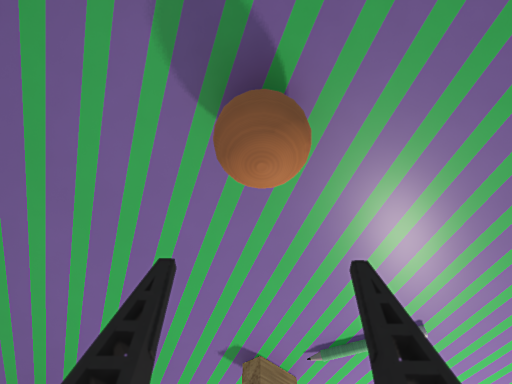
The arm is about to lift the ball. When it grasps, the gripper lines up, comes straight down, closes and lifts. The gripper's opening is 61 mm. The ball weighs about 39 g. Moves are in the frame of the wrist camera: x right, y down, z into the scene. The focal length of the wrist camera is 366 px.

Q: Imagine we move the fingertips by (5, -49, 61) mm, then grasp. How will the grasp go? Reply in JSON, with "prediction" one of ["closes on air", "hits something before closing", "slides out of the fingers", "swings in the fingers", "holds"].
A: {"prediction": "holds"}
